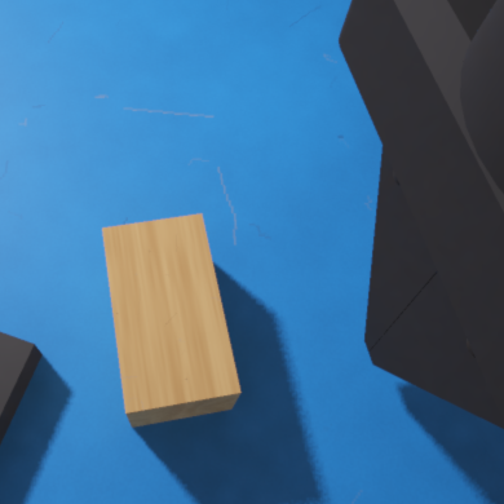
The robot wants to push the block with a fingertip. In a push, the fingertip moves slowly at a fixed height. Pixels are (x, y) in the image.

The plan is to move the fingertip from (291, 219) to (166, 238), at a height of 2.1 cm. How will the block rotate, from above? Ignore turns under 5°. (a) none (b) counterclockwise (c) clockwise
b
